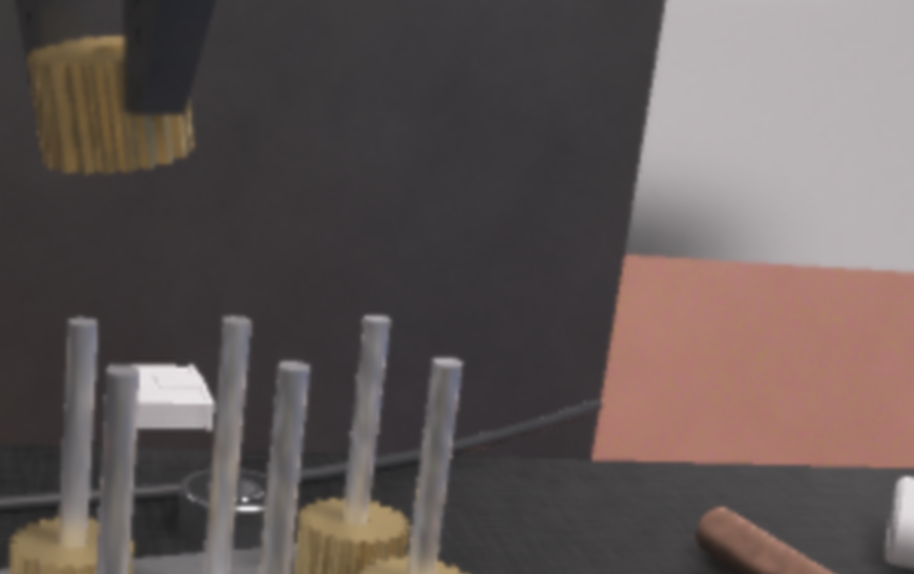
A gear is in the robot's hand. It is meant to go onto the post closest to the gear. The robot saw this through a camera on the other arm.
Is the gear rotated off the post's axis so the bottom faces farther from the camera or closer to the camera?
Farther

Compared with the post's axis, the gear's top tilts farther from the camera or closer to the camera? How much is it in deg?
7° closer
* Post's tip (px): [123, 370]
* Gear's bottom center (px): [118, 153]
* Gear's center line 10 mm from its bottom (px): [110, 90]
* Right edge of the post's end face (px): [140, 371]
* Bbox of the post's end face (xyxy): [106, 365, 139, 375]
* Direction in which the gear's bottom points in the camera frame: [0.07, 0.92, 0.39]
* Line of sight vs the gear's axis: 76°
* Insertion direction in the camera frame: [-0.09, 0.96, 0.26]
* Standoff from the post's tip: 3.6 cm
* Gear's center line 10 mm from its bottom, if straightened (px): [122, 89]
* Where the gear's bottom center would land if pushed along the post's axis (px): [106, 371]
